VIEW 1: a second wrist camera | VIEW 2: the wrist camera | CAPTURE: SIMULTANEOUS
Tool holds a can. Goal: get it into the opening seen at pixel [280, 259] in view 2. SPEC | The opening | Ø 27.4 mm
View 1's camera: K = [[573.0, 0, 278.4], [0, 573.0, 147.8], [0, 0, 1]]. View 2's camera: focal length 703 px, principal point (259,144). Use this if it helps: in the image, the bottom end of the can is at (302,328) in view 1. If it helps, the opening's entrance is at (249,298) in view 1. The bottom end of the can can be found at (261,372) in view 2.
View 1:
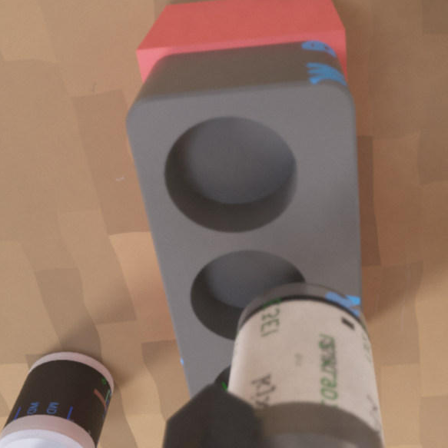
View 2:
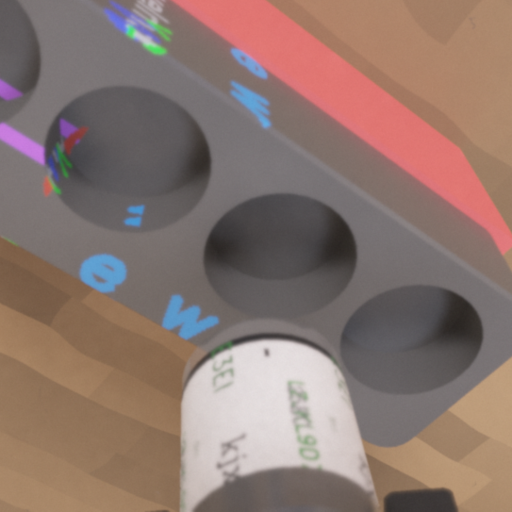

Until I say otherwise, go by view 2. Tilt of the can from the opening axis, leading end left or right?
left

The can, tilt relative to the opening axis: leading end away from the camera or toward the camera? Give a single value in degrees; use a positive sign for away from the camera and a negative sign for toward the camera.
1

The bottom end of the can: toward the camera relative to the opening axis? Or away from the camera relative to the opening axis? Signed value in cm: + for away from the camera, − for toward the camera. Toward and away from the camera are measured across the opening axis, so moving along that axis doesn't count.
1.15

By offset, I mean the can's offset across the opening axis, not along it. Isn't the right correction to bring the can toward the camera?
Yes

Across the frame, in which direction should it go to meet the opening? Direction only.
right

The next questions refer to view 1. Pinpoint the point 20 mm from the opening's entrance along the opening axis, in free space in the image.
(247,367)

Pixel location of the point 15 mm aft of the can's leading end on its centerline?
(302,387)

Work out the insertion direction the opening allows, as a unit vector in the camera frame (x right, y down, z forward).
[-0.02, -0.45, 0.89]

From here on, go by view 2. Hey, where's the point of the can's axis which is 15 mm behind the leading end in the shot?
(270,446)

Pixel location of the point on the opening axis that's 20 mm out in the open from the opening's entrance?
(286,338)

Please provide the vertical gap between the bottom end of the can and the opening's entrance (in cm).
1.51 cm

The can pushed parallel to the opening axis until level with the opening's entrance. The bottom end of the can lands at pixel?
(259,311)

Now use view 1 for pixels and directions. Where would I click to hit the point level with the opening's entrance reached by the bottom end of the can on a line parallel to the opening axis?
(298,279)

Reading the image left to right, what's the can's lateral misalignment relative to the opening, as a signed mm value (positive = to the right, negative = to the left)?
+11.2 mm

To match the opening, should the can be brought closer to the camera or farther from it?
Farther

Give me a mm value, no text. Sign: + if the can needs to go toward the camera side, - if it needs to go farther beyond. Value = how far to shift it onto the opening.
-5.2
